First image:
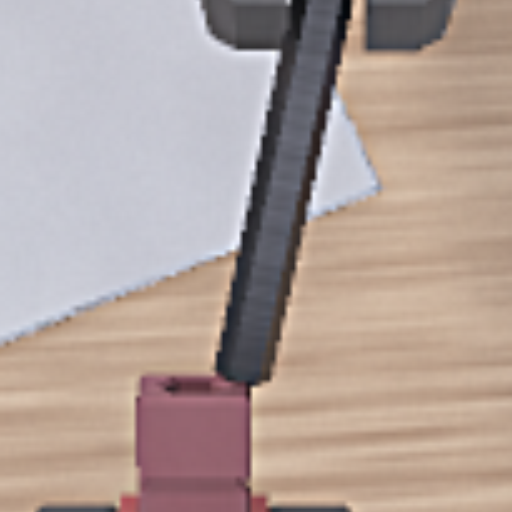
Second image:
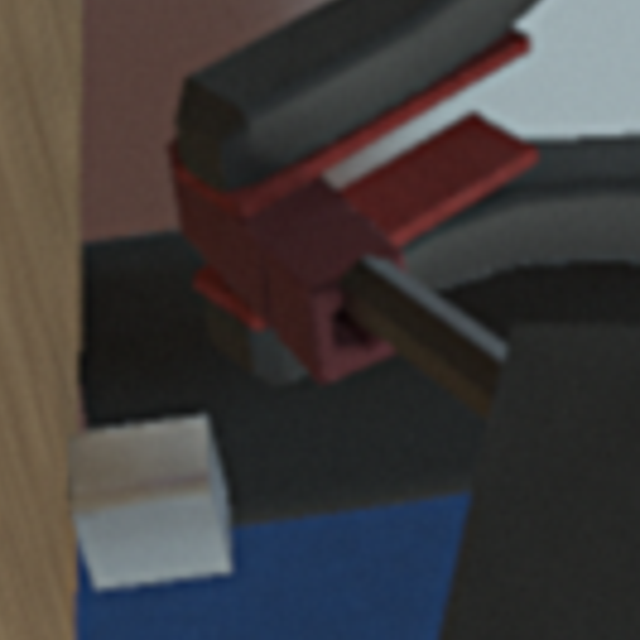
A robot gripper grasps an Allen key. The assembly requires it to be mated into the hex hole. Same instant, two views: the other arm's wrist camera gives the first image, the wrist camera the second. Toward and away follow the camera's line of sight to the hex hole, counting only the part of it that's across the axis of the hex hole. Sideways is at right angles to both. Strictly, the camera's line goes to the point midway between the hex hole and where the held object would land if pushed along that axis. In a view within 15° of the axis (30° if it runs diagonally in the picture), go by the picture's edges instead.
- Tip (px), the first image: (241,378)
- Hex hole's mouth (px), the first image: (193,385)
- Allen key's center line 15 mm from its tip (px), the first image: (281,193)
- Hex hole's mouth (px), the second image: (363,321)
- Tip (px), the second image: (363,283)
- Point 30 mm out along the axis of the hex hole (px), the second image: (595,564)
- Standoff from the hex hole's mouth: 0.5 mm
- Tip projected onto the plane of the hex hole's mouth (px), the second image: (359,279)
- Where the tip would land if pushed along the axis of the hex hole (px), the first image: (241,385)

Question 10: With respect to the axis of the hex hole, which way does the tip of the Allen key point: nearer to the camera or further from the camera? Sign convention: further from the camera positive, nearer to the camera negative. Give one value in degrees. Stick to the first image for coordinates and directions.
0

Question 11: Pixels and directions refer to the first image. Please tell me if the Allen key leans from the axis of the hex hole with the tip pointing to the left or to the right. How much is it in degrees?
11 deg left

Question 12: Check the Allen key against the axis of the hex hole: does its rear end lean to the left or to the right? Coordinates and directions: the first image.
Right

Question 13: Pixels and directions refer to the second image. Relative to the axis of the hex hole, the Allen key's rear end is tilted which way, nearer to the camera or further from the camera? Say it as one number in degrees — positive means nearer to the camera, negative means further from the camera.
10

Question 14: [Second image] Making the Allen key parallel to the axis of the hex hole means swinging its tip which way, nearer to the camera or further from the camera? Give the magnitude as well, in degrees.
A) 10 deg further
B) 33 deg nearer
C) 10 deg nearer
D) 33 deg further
C
